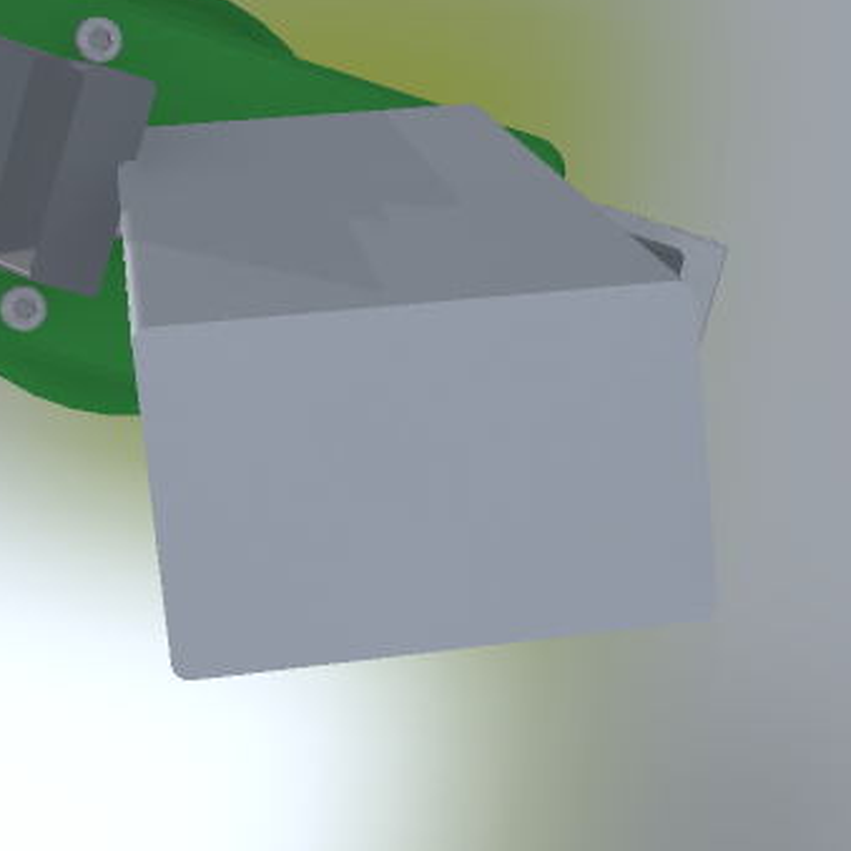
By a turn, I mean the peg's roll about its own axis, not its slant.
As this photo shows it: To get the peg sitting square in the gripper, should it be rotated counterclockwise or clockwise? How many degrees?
23 degrees clockwise

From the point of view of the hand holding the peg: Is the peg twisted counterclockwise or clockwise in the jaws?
clockwise
